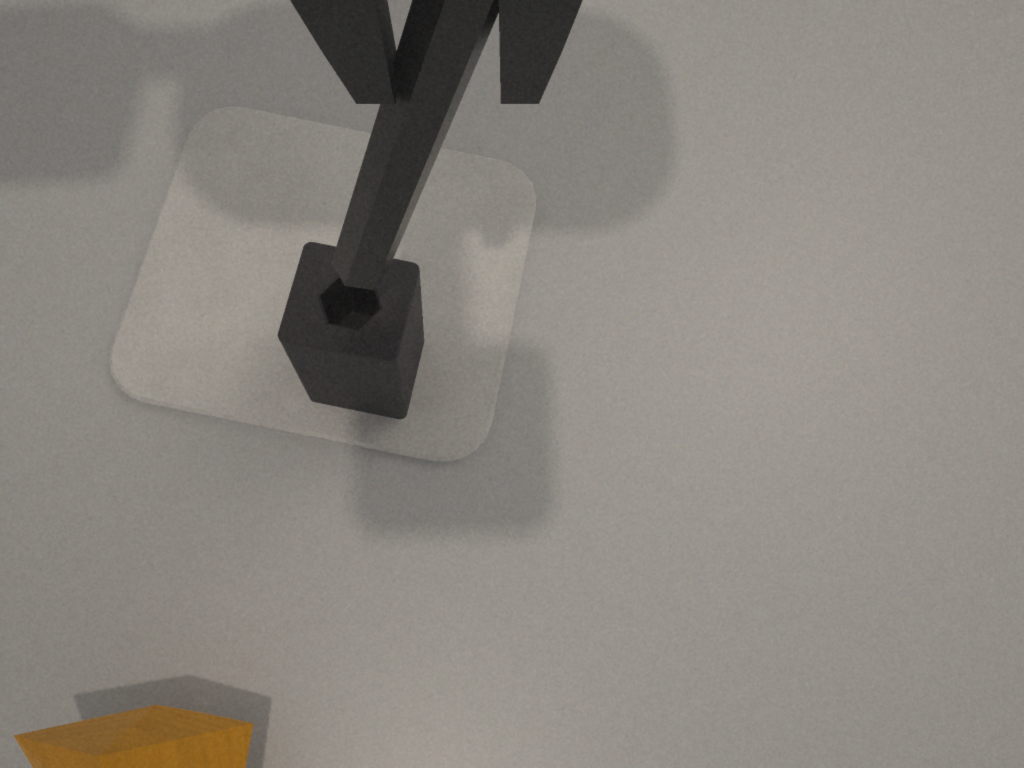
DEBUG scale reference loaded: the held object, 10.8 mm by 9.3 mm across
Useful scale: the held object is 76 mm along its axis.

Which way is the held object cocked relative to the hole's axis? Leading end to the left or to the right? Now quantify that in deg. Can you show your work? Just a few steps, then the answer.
Leading end at (359, 267)
50 mm back along its center line: (423, 94)
If it were straight, that would be at (325, 111)
The difference has a component of 100.6 px to the right
At about 7.24 px/mm, that's 100.6 / 7.24 = 13.9 mm
Its top leans asin(13.9 / 50) = 16° that way, so its leading end points to the left
So: 16° left
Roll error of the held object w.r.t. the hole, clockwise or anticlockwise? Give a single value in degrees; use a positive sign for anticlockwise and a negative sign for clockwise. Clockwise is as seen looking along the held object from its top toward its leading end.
11
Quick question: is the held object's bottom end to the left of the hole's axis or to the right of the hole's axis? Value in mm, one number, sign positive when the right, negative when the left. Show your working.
Leading end at (359, 267), hole at (349, 300)
Gap along the axis ≈ 13.4 mm
Pushed straight in, it lands at (365, 295)
Its miss has a component of 16.9 px to the right
Scale that way ≈ 4.95 px/mm
Offset = 16.9 / 4.95 = 3.4 mm
So: 3.4
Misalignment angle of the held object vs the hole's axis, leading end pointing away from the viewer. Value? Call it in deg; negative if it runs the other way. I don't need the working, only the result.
-1
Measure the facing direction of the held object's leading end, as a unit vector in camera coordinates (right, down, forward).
[-0.33, 0.38, 0.86]
